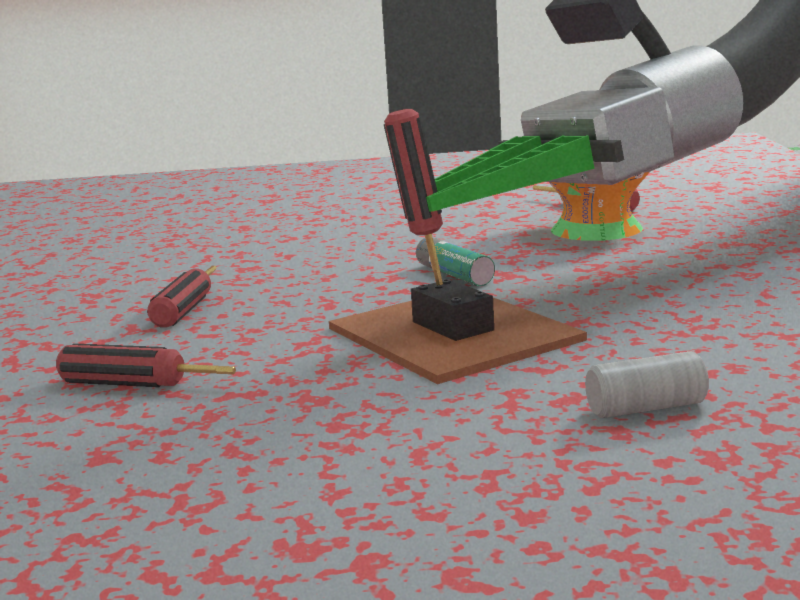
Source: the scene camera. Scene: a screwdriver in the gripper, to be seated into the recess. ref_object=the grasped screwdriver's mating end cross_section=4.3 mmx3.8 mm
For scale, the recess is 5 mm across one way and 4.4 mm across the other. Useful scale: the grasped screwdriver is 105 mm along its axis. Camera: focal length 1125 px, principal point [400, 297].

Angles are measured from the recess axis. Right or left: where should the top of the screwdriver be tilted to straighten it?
right

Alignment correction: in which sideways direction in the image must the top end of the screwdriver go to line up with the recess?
Right

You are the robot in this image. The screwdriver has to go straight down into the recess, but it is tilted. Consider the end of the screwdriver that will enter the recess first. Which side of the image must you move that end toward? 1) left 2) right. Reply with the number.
1
